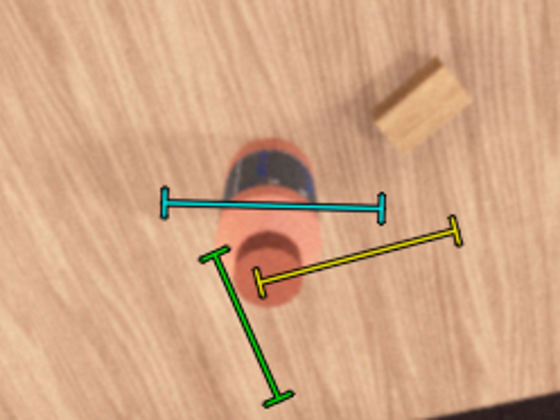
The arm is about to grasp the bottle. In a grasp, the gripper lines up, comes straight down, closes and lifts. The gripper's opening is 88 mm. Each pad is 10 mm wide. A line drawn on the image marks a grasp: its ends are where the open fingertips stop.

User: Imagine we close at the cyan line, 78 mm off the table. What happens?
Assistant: The fingers miss it, and close on air.
